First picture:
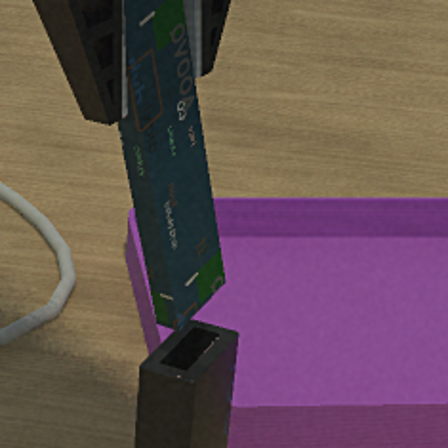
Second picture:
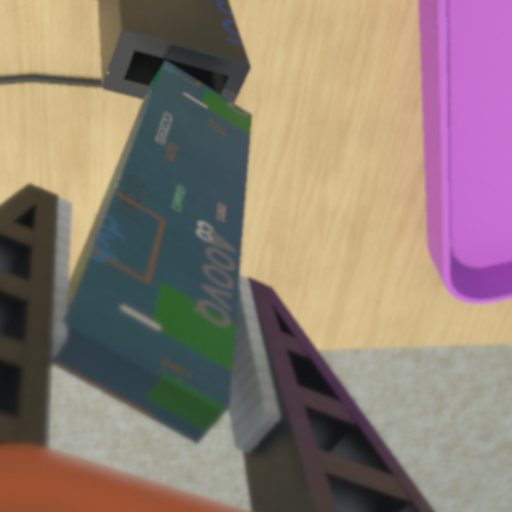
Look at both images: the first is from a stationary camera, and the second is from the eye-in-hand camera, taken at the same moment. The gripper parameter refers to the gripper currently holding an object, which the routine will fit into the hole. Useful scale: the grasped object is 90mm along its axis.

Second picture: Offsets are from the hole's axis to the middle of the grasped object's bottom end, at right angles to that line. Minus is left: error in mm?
4.0 mm
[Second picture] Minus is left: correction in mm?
-4.0 mm
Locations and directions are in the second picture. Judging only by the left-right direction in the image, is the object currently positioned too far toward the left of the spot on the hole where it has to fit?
No
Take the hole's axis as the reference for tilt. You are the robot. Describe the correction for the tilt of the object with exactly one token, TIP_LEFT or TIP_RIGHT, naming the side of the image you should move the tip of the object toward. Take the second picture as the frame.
TIP_LEFT
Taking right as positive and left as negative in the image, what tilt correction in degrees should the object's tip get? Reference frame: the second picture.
-10°
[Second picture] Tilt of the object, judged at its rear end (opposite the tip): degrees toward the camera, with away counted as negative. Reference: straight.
13°
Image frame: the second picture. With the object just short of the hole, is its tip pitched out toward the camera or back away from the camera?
Back away from the camera
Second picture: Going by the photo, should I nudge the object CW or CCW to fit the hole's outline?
Nudge it 11° CCW.
